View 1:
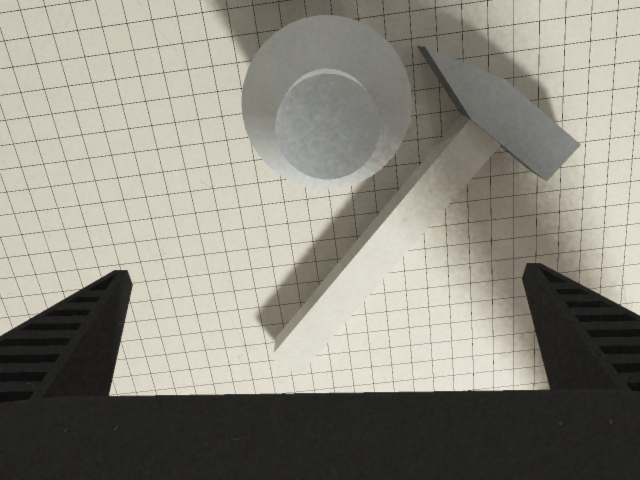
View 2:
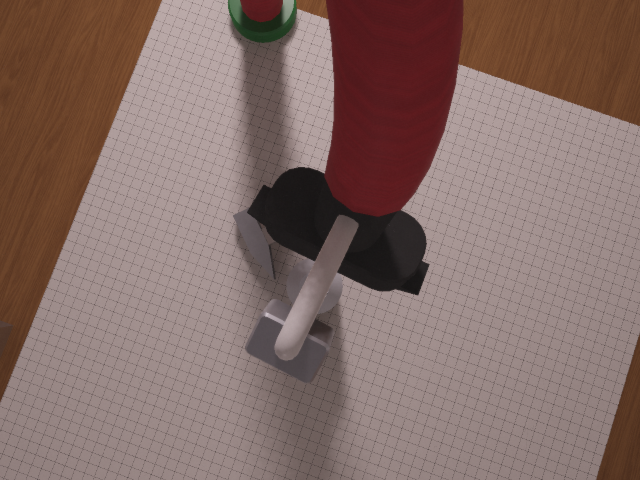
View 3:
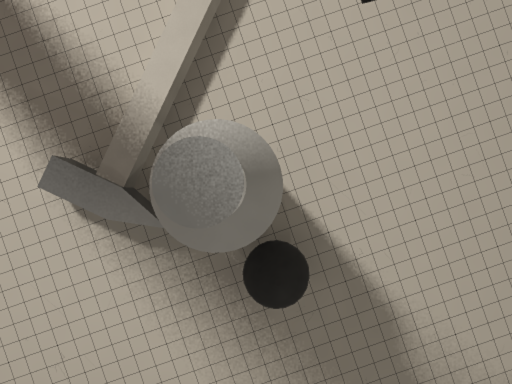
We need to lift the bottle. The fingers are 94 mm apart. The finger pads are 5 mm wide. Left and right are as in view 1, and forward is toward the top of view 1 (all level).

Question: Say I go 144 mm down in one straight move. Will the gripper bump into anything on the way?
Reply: Yes.
